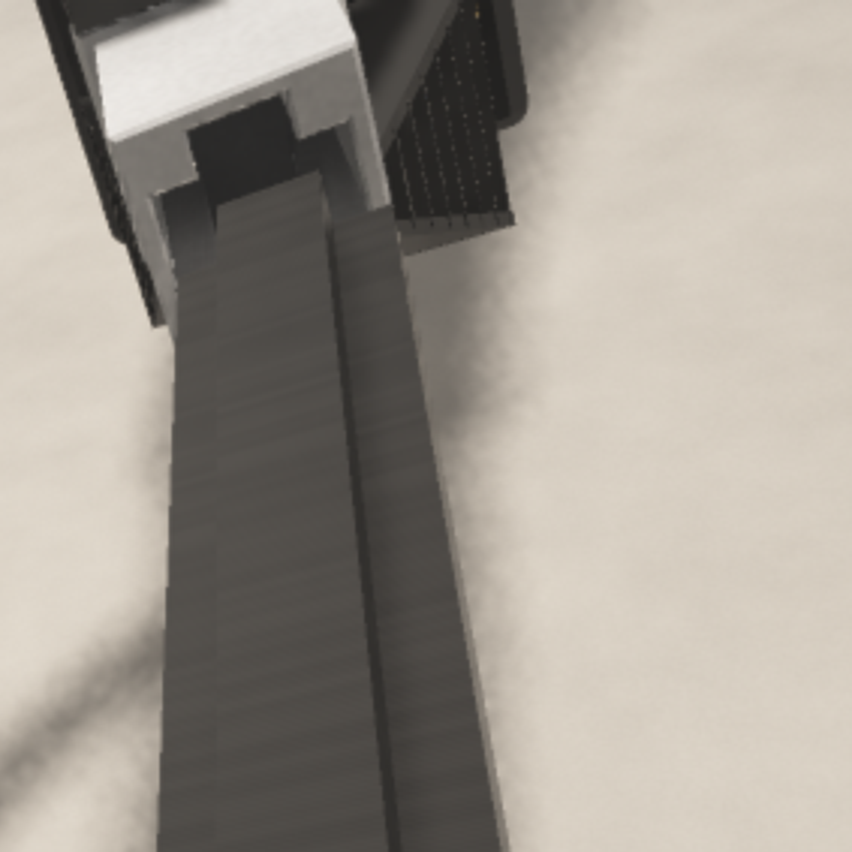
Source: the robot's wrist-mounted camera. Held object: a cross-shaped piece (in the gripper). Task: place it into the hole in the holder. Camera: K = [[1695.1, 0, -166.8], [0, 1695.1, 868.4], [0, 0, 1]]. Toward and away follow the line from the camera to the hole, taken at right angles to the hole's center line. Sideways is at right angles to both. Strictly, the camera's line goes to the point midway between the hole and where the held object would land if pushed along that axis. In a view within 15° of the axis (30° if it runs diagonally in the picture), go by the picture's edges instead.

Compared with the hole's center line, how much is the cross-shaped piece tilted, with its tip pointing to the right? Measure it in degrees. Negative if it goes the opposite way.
6
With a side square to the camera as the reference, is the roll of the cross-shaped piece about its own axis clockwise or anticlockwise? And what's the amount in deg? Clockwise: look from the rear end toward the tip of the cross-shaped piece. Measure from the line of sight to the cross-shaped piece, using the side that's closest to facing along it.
11° anticlockwise
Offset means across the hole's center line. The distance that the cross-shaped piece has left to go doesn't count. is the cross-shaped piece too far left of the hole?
no
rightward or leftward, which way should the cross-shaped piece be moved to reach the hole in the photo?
leftward
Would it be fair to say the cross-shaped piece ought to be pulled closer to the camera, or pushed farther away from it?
pushed
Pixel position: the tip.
(294, 285)
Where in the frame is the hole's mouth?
(260, 207)
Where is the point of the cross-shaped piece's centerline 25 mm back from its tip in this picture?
(309, 496)
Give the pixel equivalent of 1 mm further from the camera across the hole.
13.1
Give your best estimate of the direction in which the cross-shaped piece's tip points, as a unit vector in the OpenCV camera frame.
[0.16, -0.70, 0.70]
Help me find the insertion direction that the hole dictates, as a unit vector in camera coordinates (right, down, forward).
[0.07, -0.68, 0.73]
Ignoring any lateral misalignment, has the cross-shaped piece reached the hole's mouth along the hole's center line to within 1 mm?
no
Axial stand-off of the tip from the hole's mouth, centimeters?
1.77 cm
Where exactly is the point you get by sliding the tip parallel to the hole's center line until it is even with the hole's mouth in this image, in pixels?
(262, 181)
